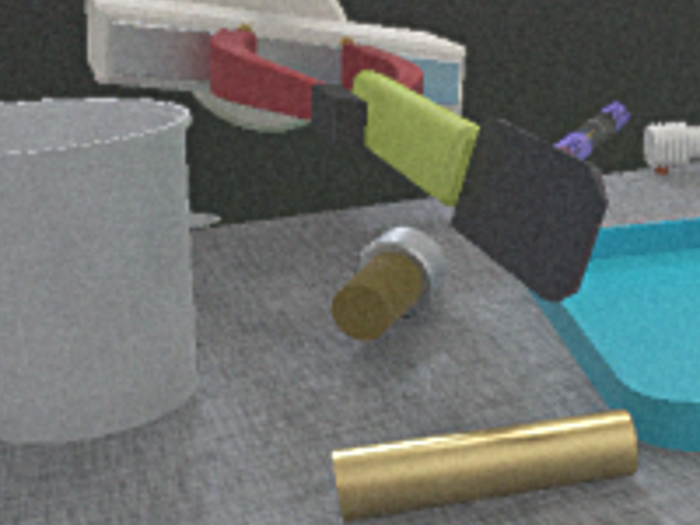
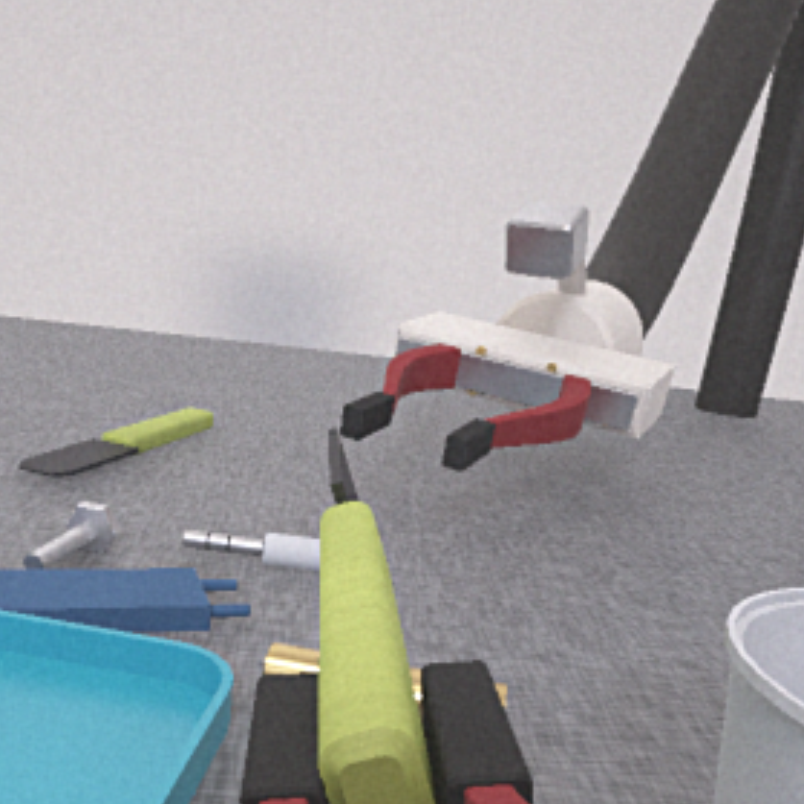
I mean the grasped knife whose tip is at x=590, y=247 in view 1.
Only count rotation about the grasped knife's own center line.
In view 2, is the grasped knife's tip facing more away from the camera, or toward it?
Away

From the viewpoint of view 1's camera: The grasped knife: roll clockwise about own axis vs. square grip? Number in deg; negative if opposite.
+12
